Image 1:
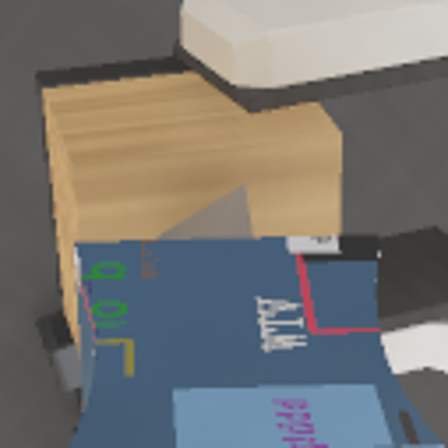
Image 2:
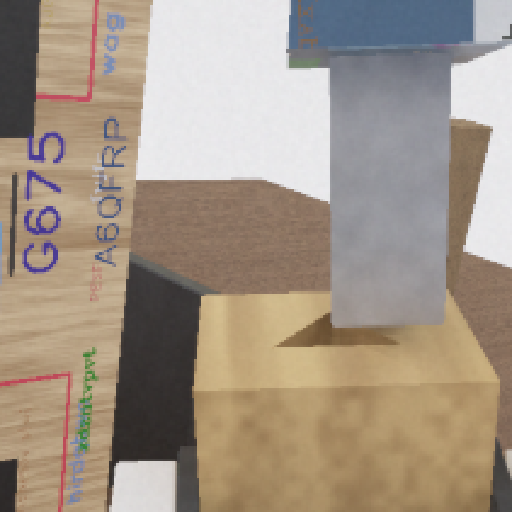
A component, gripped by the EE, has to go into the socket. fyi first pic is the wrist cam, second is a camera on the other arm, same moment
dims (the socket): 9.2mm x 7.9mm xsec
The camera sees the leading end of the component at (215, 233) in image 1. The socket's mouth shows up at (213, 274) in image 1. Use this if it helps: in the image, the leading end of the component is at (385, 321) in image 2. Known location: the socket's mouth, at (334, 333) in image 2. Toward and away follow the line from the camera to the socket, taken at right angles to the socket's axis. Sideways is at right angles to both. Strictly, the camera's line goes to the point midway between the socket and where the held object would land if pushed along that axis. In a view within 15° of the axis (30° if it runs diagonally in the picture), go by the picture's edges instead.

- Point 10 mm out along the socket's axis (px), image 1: (239, 326)
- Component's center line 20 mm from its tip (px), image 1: (228, 346)
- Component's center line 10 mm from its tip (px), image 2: (386, 174)
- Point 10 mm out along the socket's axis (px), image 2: (335, 191)
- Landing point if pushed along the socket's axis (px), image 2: (385, 332)
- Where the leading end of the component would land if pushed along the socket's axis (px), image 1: (212, 229)
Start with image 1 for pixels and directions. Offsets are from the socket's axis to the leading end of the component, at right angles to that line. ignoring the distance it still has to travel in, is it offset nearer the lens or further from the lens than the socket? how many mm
nearer the lens, 3.3 mm
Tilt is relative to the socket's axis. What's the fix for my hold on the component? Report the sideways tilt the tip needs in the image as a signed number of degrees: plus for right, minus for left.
-8°
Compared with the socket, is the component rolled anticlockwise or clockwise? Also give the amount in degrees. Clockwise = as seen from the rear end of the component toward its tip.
2 degrees clockwise
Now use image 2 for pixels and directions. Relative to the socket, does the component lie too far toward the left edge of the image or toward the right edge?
It lies too far toward the right edge.
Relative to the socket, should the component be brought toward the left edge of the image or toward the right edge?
It should be brought toward the left edge.
